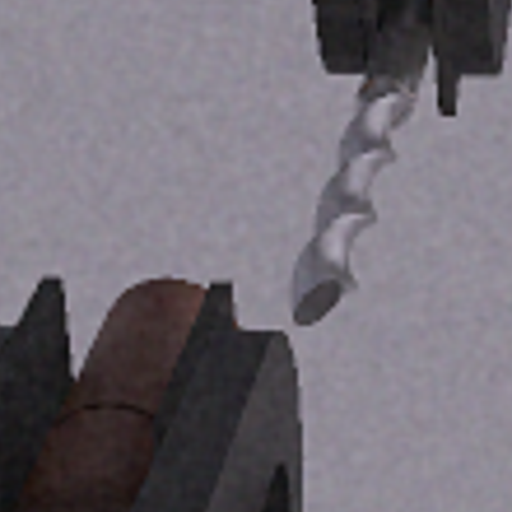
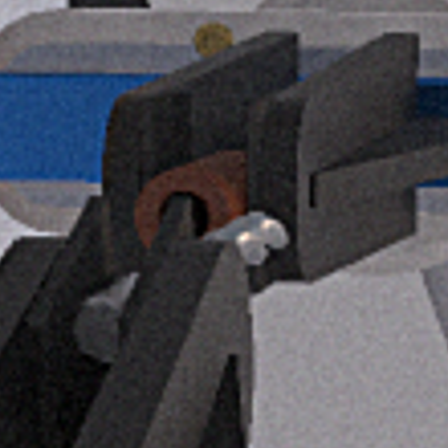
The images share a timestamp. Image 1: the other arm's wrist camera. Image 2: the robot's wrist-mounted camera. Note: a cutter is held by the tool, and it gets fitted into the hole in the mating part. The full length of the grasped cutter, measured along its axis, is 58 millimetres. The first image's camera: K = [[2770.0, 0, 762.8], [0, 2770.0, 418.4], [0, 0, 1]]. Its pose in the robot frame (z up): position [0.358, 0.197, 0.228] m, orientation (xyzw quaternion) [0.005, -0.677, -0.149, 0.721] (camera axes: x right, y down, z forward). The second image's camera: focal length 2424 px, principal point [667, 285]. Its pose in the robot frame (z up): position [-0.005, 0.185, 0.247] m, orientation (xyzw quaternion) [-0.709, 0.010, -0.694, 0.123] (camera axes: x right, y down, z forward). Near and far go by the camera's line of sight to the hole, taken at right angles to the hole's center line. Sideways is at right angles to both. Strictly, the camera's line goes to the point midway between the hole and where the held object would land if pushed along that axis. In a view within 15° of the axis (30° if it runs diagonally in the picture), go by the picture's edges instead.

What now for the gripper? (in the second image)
Shift the cutter 8 mm to the left and 1 mm toward the top of the picture. Then guide it straight in.
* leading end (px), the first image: [317, 303]
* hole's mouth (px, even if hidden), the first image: [173, 340]
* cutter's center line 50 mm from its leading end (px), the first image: [412, 18]
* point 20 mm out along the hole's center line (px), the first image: [231, 203]
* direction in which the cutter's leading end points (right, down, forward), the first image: [0.00, 0.47, -0.88]
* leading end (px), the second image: [266, 230]
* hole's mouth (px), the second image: [182, 217]
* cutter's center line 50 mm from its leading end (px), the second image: [133, 311]
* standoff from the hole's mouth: 4 mm
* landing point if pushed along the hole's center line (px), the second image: [275, 224]
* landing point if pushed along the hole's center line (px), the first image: [306, 335]

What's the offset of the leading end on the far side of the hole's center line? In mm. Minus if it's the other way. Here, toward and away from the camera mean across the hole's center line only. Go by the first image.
-3
